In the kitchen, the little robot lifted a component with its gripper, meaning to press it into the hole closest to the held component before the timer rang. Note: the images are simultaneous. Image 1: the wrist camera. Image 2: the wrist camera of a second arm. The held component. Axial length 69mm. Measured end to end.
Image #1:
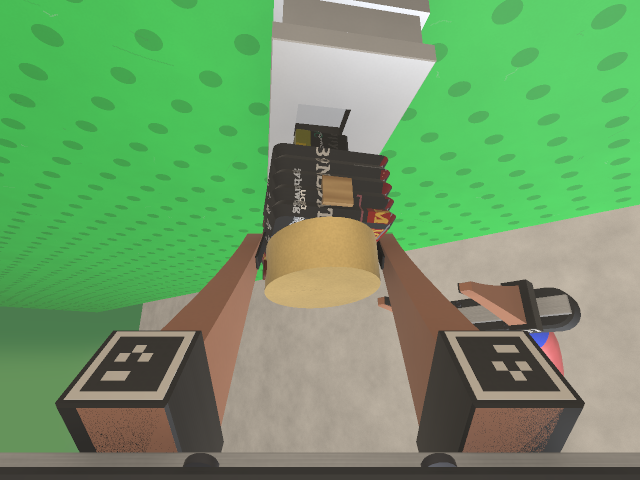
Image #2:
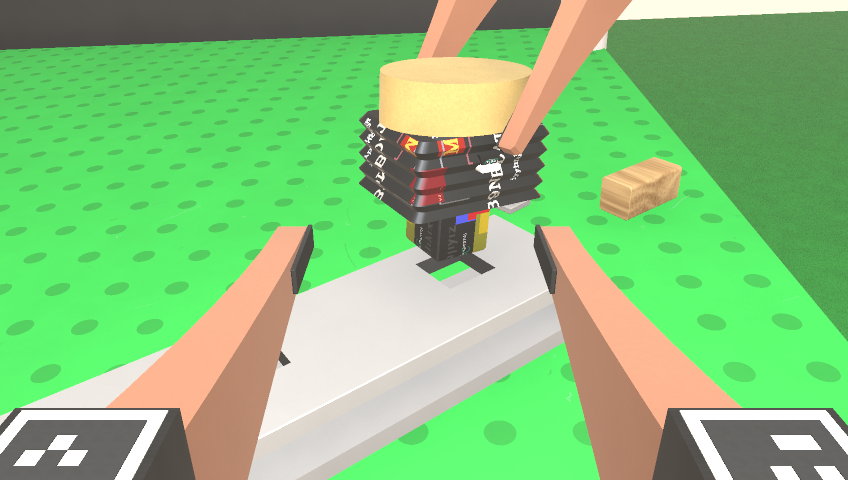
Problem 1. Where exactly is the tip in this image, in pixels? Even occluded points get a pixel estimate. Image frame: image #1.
x=316, y=148
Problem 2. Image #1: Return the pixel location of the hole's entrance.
x=320, y=123
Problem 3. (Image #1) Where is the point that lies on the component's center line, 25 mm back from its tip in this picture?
x=317, y=193
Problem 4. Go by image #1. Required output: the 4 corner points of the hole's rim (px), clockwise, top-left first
x=298, y=103, x=351, y=109, x=339, y=140, x=293, y=135
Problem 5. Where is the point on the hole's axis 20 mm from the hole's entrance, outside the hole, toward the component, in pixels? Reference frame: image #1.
x=320, y=161
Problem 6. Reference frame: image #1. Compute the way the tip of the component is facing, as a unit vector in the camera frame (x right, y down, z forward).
[-0.03, -0.91, 0.41]
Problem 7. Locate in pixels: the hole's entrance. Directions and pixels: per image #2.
x=455, y=266
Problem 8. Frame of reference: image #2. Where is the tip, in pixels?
x=445, y=244
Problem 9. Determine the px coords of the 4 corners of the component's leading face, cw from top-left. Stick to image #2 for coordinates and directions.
x=407, y=238, x=452, y=228, x=483, y=249, x=437, y=261
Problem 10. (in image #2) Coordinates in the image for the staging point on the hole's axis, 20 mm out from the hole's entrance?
x=453, y=223
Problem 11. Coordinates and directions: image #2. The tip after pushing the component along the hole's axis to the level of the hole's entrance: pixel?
x=446, y=267
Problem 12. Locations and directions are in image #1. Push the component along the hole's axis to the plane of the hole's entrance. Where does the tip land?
x=316, y=127
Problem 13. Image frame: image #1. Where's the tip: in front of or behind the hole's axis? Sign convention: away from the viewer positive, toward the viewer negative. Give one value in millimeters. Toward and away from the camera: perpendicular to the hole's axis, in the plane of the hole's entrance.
3.3
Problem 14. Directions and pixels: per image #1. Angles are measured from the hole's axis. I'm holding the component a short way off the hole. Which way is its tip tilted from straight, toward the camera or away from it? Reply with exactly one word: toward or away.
away
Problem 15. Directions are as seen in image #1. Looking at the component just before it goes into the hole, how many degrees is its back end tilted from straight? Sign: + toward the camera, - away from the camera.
+6.5°
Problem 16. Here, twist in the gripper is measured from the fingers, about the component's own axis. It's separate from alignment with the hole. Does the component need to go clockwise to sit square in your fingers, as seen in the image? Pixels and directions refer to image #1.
No
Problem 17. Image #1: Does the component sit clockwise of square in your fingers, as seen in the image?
Yes
